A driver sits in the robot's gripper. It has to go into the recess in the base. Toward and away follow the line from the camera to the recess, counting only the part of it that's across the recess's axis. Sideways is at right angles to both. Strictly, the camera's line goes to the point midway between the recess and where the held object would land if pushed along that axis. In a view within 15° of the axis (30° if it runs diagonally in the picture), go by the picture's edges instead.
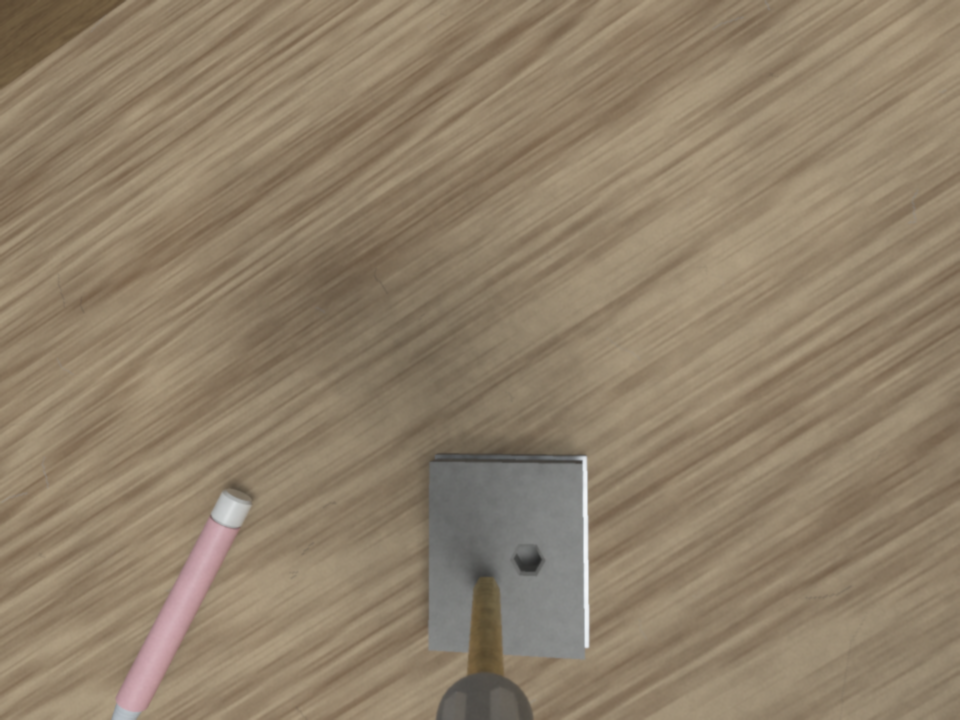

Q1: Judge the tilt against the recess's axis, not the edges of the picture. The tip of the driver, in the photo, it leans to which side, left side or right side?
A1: left
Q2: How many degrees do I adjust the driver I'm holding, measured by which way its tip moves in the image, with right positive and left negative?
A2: 9°
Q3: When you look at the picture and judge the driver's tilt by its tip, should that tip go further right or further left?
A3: The tip should go further right.
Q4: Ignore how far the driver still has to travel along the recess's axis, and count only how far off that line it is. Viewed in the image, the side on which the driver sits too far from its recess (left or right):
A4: Left
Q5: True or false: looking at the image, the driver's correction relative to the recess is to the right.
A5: True
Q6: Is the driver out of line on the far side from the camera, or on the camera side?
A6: On the far side from the camera, 12.5 mm.
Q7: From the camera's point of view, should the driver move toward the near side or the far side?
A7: Toward the near side.
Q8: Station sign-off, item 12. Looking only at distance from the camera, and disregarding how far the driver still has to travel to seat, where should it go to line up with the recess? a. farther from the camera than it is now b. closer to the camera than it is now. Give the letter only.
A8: b
